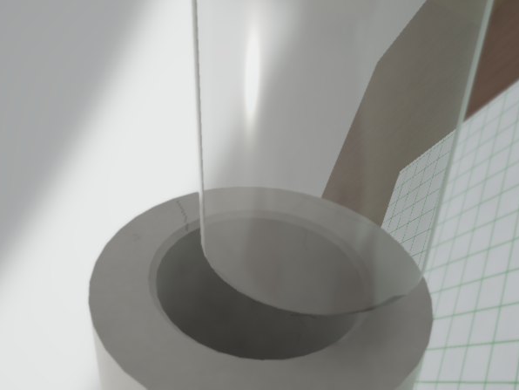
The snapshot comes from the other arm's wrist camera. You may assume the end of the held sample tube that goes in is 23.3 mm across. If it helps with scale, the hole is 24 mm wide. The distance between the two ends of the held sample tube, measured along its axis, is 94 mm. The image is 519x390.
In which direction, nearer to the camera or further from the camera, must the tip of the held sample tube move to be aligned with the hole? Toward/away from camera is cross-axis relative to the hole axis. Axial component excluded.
further
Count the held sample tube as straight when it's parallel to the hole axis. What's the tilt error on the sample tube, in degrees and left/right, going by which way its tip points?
2° right
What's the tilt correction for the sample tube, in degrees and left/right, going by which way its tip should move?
2° left
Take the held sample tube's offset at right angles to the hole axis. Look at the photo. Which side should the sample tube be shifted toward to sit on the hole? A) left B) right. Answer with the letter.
A
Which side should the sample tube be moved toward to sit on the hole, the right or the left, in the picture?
left
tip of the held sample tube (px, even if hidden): (311,241)
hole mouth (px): (260,270)
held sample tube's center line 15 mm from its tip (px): (324,108)
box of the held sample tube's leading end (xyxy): [212, 191, 413, 313]
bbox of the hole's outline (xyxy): [155, 213, 365, 354]
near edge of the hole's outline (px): (245,352)
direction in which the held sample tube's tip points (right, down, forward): [-0.01, 0.87, 0.49]
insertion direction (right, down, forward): [-0.05, 0.87, 0.50]
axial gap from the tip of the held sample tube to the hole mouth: 6 mm
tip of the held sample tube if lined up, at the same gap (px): (263,228)
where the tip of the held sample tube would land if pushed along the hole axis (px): (304,284)
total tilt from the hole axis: 2°
